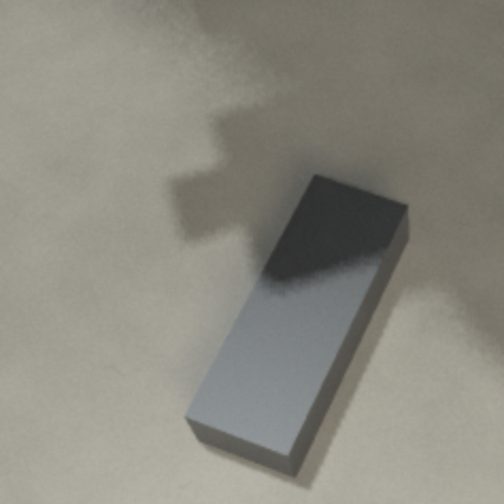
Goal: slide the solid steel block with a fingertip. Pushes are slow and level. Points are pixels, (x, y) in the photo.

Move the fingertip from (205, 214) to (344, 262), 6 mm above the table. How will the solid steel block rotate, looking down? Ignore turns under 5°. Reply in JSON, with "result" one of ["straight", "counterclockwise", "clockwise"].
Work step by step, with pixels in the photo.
In the photo, it goes mostly right.
The center of mass is at (305, 320).
The push's line passes above the center of mass.
Pushing right, above the center of mass, turns it clockwise.
Answer: {"result": "clockwise"}
